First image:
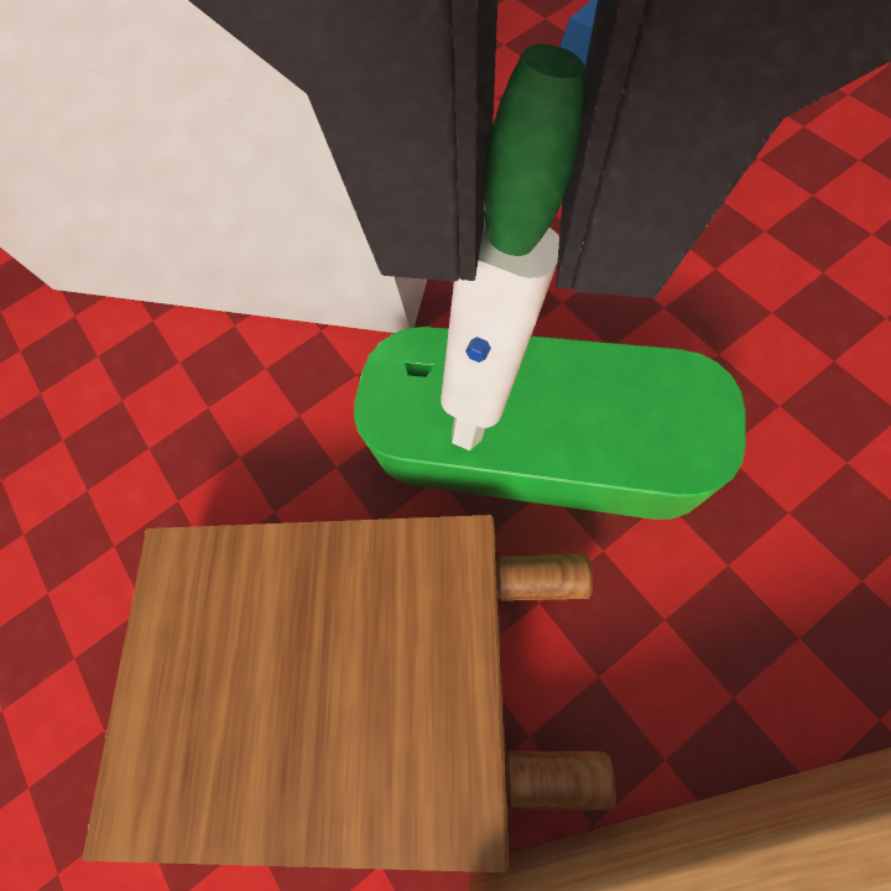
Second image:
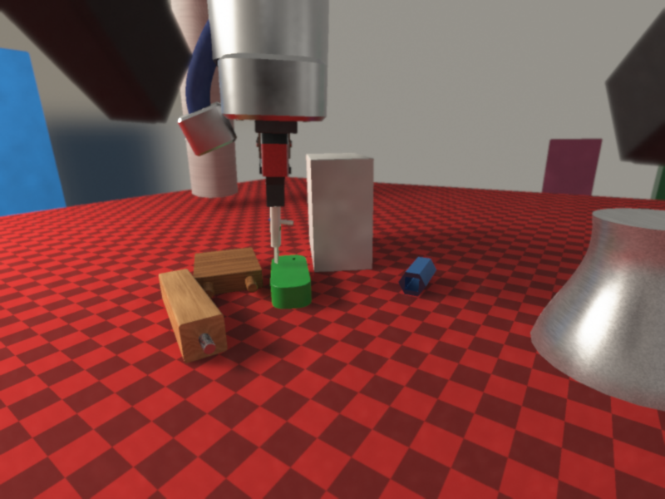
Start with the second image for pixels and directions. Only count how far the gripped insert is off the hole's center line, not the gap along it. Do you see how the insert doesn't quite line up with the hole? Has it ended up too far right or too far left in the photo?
It's ended up too far left.
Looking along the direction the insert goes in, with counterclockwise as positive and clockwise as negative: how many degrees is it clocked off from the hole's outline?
-14°
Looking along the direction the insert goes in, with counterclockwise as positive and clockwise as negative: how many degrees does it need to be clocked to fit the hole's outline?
14°
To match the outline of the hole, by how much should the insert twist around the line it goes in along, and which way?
Anticlockwise, 14°.
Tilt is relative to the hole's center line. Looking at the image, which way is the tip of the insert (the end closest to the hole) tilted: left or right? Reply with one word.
left
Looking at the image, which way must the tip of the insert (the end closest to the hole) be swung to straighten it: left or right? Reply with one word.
right
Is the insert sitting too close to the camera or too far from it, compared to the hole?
Too close
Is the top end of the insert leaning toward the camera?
Yes
